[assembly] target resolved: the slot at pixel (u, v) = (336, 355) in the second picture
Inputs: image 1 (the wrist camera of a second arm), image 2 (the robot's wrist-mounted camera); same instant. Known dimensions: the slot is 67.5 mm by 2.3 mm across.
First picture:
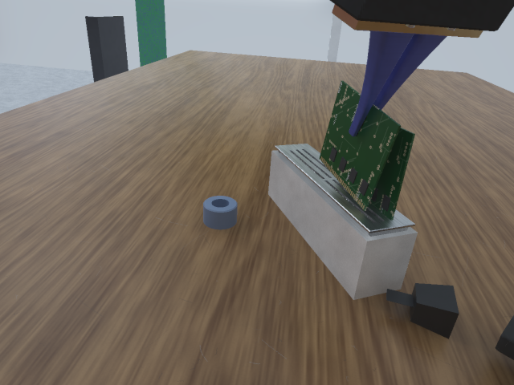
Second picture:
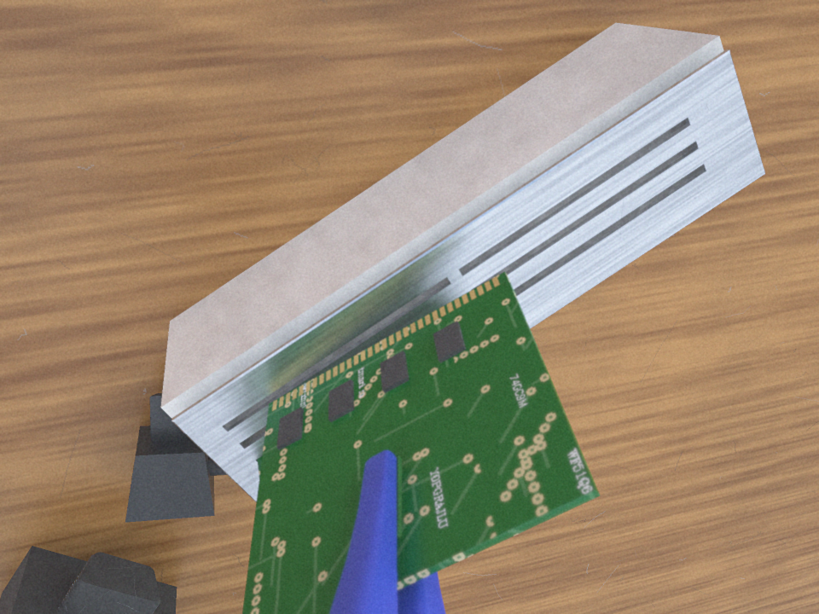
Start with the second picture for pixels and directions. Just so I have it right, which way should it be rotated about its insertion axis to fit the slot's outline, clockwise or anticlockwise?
Clockwise
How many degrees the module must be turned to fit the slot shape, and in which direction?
2.1° clockwise
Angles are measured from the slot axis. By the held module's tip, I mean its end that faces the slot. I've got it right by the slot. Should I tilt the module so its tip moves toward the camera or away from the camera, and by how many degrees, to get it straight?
Tip away from the camera, 3.3°
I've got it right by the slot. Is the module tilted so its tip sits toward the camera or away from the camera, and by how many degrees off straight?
Tip toward the camera, 3.3°
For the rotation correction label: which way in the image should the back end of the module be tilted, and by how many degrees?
Right, 11.1°
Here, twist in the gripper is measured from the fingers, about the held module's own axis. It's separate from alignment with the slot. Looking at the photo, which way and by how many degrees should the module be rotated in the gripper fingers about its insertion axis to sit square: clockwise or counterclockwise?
counterclockwise, 8.5°
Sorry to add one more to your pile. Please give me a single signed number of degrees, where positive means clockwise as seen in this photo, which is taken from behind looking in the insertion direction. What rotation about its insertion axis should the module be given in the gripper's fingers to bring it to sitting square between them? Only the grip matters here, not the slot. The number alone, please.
-8.5
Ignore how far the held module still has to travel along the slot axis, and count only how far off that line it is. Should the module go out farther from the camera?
Yes
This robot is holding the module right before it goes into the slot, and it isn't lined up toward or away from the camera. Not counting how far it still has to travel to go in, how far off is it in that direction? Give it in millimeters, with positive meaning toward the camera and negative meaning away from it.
+3.1 mm
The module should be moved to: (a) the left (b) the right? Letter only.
a
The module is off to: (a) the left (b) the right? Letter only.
b
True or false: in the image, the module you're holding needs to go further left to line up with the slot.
True
